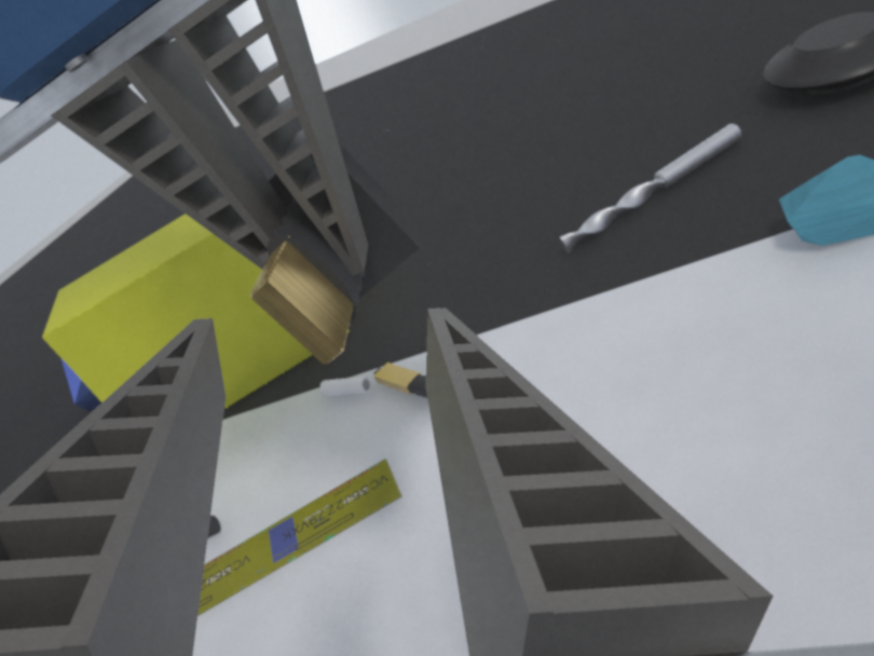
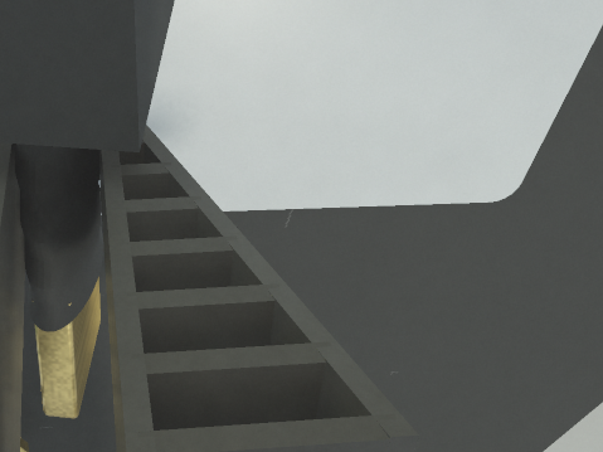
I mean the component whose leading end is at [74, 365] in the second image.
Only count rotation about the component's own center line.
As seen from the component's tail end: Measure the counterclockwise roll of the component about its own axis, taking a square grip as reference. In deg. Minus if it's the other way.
-12
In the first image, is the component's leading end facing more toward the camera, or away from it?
Toward
